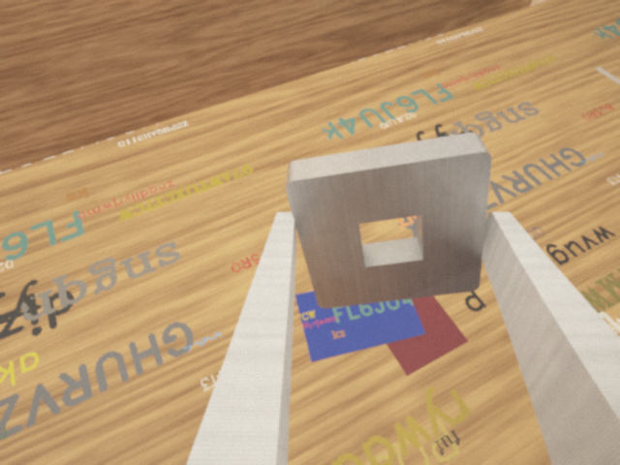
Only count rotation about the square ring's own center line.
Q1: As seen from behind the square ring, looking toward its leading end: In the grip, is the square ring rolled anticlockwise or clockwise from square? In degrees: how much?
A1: 10° anticlockwise
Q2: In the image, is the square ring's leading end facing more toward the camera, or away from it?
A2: away
